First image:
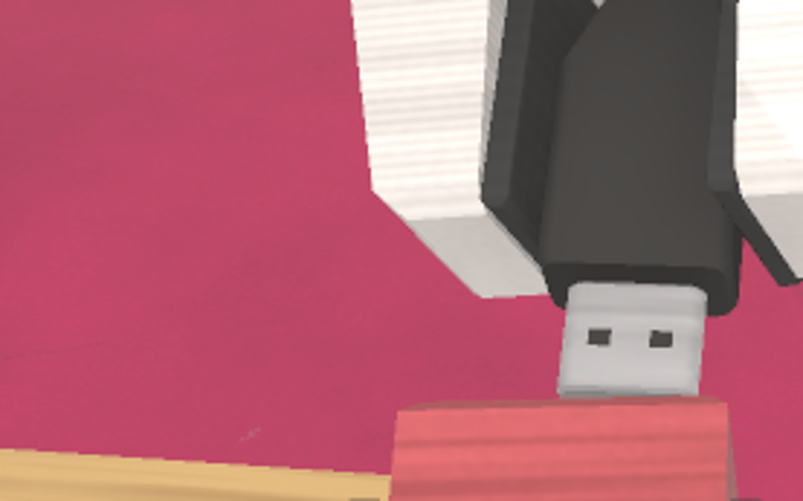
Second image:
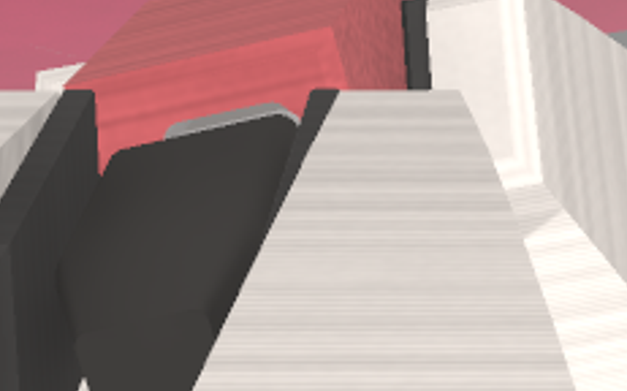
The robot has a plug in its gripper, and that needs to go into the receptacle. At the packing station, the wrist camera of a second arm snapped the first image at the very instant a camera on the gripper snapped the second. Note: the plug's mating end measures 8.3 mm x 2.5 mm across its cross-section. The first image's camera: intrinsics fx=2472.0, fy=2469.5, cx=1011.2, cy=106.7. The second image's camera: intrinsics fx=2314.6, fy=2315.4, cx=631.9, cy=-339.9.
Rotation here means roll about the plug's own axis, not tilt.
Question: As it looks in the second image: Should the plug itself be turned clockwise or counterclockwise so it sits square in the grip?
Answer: Clockwise
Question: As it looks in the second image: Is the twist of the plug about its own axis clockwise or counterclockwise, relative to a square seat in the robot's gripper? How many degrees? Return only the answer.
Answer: 13.6 degrees counterclockwise
